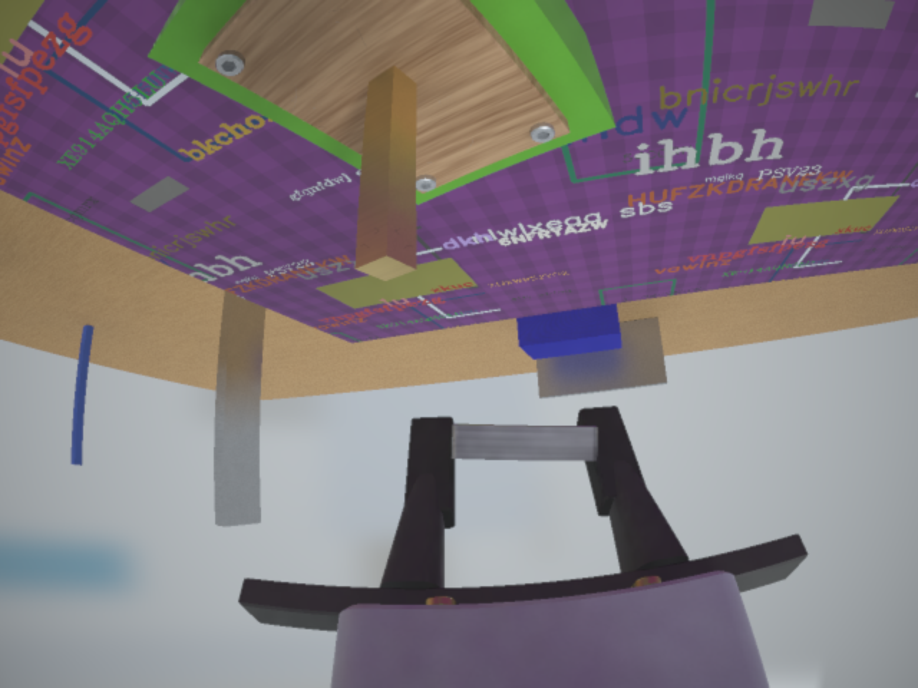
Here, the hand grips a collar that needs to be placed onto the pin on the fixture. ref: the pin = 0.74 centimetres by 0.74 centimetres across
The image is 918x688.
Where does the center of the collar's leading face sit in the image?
[519, 427]
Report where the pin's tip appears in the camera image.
[386, 269]
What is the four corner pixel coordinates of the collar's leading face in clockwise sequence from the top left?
[452, 423], [599, 425], [569, 429], [457, 426]
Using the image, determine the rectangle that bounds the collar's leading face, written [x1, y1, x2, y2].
[452, 423, 599, 429]
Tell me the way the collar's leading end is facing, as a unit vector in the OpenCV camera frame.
[0.04, -0.98, 0.20]
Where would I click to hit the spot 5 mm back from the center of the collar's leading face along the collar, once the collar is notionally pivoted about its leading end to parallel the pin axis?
[521, 448]
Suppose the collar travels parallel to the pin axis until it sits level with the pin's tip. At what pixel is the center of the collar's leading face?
[512, 325]
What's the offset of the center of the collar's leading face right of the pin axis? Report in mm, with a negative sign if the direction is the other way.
+25
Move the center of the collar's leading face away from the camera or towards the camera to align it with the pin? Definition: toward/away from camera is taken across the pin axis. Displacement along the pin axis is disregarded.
Towards
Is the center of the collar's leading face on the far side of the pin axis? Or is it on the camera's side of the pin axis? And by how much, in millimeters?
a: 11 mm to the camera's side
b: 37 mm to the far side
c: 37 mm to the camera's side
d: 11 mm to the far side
b
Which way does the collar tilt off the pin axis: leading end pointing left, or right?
Right
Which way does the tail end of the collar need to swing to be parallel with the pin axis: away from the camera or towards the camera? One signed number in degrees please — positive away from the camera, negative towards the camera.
-3
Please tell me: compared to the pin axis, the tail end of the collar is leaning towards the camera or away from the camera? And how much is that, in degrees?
3° away
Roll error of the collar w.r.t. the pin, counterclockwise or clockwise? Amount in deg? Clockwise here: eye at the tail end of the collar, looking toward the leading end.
33° clockwise
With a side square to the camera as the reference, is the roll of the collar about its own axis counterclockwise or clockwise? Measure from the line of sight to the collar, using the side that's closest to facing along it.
Clockwise
